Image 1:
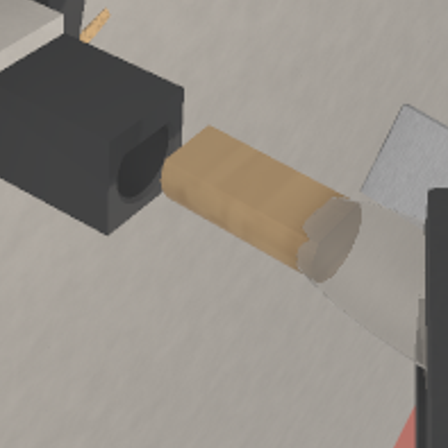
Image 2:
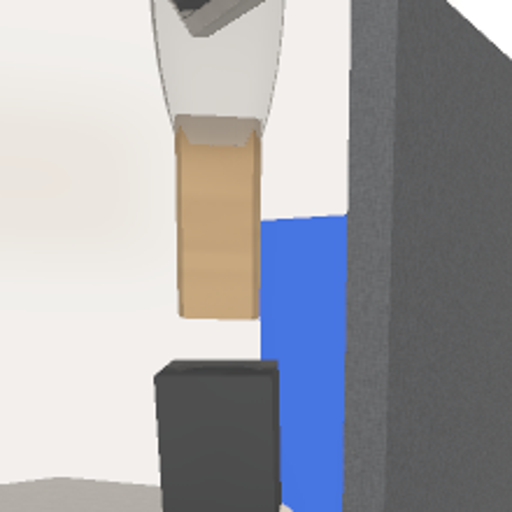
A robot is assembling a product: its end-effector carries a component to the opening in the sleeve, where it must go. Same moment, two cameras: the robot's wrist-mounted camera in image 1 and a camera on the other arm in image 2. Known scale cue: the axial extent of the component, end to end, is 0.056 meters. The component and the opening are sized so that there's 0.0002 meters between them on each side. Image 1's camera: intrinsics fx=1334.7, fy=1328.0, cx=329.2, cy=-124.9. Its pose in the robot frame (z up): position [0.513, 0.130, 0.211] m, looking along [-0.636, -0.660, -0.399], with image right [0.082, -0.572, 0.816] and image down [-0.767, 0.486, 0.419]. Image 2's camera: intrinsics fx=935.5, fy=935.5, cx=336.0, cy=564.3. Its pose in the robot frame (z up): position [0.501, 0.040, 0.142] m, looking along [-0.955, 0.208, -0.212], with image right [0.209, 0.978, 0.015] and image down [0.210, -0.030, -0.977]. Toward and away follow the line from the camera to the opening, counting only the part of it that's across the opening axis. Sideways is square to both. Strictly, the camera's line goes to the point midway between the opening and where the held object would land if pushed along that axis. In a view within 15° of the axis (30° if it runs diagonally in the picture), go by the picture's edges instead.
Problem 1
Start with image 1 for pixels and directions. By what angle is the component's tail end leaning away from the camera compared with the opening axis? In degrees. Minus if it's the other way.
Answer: -1
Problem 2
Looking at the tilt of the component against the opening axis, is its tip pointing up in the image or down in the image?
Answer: up
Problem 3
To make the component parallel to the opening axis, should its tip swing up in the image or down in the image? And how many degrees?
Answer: down, 2°
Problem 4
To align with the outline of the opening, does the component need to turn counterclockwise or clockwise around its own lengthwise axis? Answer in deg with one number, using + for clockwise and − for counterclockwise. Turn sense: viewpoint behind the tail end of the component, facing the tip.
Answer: 4
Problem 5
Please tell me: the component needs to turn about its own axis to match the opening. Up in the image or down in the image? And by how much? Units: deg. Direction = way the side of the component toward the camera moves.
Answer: up, 4°
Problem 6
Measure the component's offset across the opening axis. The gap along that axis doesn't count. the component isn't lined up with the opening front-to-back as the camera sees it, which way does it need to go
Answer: back, away from the camera
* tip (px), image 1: (186, 159)
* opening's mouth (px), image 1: (146, 160)
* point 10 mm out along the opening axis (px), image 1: (211, 193)
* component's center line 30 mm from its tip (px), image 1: (397, 274)
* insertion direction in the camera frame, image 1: [-0.84, -0.30, 0.45]
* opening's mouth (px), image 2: (219, 367)
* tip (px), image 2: (218, 317)
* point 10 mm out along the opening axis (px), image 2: (216, 286)
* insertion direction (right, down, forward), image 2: [0.00, 0.94, 0.34]
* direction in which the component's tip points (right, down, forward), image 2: [-0.04, 0.94, 0.33]
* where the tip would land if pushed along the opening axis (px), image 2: (221, 371)
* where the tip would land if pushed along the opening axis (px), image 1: (144, 138)
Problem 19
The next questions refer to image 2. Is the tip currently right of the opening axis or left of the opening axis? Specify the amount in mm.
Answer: right, 0.2 mm
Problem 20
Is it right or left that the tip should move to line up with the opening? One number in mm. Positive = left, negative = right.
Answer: 0.2
